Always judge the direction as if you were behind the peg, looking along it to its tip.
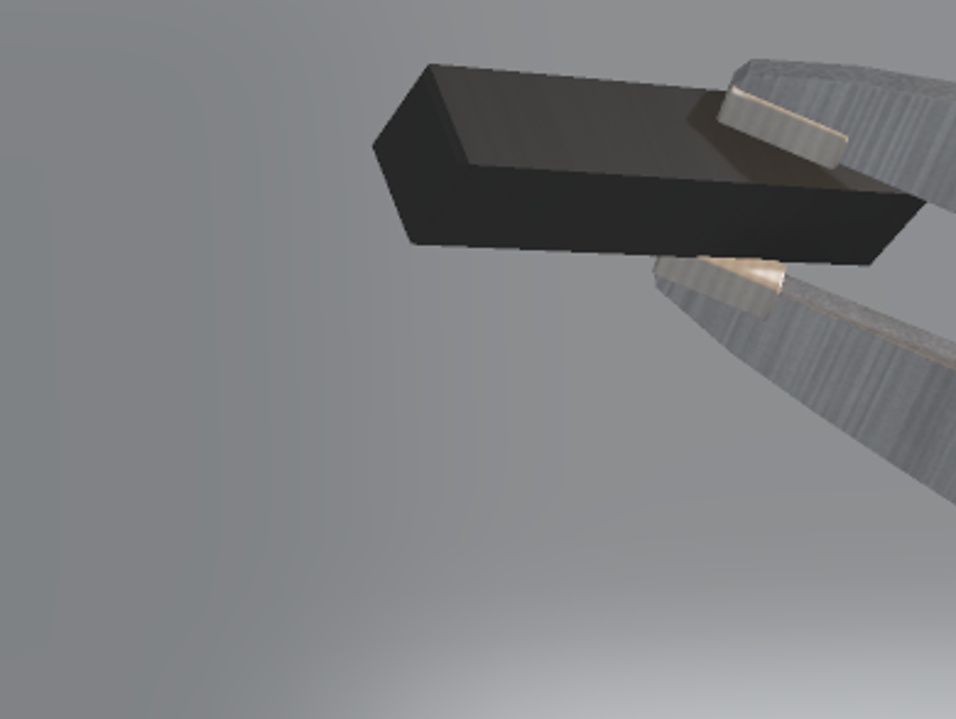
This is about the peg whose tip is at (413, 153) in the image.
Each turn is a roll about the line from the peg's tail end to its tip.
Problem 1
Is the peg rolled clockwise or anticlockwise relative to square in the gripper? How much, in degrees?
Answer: anticlockwise, 19.5°
